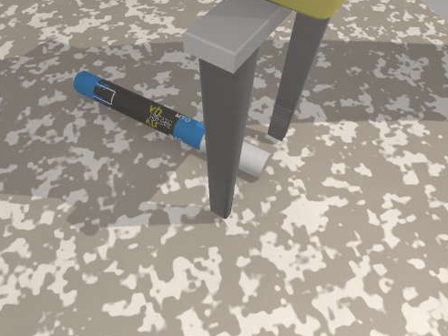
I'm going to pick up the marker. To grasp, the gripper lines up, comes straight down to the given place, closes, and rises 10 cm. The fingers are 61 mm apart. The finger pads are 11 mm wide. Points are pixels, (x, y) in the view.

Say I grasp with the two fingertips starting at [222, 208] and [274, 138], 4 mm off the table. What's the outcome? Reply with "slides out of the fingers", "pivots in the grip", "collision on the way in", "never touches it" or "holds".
holds
